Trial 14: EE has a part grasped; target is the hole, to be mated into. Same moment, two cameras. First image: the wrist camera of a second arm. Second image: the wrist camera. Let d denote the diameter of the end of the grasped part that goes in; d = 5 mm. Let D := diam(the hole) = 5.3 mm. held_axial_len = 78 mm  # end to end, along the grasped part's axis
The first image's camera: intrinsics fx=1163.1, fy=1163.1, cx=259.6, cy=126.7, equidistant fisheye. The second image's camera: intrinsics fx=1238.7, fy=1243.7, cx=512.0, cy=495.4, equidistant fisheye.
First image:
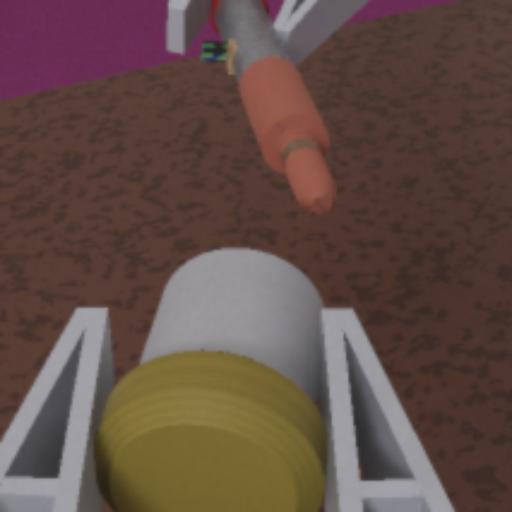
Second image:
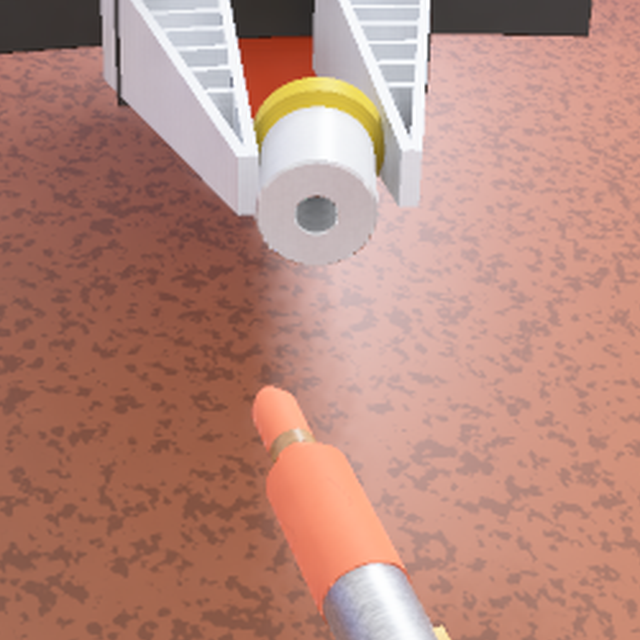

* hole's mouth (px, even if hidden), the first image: (243, 315)
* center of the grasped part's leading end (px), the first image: (321, 205)
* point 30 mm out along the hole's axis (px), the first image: (278, 164)
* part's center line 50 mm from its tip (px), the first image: (247, 33)
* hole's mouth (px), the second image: (316, 215)
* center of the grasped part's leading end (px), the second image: (267, 395)
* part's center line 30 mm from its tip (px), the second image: (359, 583)
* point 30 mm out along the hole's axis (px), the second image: (315, 358)
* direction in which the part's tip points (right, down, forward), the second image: [-0.42, -0.63, 0.66]
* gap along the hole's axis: 30.0 mm
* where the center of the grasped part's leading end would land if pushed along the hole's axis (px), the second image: (274, 249)
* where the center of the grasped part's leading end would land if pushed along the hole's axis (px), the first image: (297, 362)

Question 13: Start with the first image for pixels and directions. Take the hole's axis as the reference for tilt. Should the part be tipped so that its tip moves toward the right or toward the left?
Its tip should move toward the left.

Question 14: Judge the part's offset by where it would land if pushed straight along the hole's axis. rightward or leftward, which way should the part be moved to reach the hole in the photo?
leftward

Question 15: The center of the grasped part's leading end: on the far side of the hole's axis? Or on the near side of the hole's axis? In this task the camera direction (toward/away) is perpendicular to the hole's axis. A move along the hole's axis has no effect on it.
far side

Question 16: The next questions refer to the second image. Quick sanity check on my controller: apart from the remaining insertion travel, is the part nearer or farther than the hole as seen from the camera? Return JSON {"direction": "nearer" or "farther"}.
{"direction": "farther"}

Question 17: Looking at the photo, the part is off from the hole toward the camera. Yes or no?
No

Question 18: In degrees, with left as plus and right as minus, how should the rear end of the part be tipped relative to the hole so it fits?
+18°

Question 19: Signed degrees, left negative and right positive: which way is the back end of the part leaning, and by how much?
+18°
